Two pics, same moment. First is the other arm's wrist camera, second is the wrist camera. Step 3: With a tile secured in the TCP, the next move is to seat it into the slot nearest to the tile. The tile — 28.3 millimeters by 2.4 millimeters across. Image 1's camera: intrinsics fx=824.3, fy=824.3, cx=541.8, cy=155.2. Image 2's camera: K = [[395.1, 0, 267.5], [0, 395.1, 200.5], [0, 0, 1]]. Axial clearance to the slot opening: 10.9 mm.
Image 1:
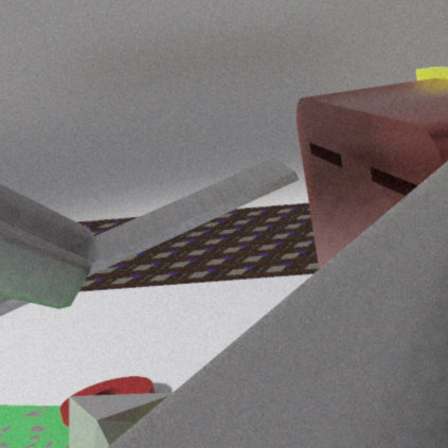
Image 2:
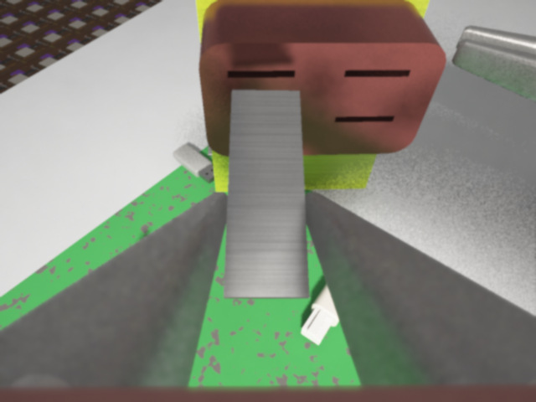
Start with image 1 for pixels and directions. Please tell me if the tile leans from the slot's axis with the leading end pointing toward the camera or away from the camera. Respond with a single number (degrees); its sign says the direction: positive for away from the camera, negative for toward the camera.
-5
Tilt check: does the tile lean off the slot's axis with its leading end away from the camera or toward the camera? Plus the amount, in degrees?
toward, 5°
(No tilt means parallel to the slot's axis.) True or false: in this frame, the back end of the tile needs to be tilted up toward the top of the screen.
True
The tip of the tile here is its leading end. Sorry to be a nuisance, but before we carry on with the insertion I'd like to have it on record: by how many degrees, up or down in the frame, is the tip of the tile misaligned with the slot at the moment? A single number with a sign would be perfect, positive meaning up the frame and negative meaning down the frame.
+14°
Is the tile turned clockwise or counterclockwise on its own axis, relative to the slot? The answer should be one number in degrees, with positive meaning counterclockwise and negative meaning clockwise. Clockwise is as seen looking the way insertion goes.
1
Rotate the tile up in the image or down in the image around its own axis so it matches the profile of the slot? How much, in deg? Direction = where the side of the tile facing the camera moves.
down, 1°
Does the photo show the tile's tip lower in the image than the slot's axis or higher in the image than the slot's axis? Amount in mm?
lower, 1.6 mm
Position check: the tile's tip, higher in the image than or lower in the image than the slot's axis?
lower
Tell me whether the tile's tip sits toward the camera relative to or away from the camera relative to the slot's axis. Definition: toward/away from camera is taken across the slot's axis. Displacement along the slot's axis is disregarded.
toward
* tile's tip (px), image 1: [286, 167]
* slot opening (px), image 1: [325, 154]
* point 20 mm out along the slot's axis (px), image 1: [247, 168]
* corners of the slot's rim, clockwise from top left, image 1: [309, 142], [340, 154], [342, 168], [311, 154]
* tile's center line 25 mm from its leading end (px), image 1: [190, 210]
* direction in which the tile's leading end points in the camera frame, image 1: [0.83, -0.42, 0.38]
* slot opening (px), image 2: [261, 74]
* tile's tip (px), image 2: [265, 91]
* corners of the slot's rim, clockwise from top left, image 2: [227, 70], [295, 70], [294, 77], [227, 78]
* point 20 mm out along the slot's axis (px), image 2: [263, 102]
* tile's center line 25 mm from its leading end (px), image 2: [265, 142]
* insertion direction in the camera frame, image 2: [-0.06, -0.77, 0.63]
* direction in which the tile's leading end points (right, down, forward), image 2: [-0.01, -0.91, 0.42]
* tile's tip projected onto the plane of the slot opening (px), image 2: [264, 76]
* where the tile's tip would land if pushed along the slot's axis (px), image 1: [327, 160]
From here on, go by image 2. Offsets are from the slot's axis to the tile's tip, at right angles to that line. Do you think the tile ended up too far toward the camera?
No
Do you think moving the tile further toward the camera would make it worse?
No
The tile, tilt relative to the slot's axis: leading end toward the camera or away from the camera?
toward
